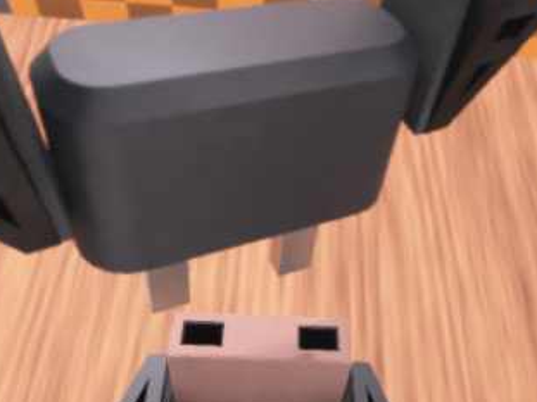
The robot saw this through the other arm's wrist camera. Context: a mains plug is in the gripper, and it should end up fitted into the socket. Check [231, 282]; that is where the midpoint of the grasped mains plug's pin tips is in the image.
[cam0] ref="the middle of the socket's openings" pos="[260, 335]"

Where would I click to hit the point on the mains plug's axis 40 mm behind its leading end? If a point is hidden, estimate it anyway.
[239, 67]

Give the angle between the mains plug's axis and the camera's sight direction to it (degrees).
39°

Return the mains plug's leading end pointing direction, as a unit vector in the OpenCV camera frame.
[-0.09, 0.68, 0.73]

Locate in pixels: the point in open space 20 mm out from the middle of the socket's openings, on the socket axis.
[263, 266]

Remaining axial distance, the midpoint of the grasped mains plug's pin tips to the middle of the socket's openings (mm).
15.0 mm

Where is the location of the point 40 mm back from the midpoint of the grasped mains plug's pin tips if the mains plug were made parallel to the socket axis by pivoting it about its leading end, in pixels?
[226, 66]

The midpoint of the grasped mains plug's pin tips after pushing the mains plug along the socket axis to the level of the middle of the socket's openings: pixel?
[232, 332]

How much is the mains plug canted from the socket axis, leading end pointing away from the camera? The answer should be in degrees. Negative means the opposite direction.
0

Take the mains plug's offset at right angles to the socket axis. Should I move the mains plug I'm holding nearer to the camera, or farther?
I should move it nearer.

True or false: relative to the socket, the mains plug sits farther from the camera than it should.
True

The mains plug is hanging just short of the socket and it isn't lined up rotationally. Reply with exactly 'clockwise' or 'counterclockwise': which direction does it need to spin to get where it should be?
clockwise

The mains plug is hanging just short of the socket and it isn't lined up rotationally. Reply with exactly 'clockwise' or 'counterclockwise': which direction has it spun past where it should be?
counterclockwise

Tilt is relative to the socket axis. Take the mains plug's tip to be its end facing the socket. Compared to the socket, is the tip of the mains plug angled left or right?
Left.

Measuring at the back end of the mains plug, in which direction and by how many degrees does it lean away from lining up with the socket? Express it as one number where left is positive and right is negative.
-2°

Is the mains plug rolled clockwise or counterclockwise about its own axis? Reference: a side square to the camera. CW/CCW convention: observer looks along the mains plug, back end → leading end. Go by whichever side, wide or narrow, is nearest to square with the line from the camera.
counterclockwise
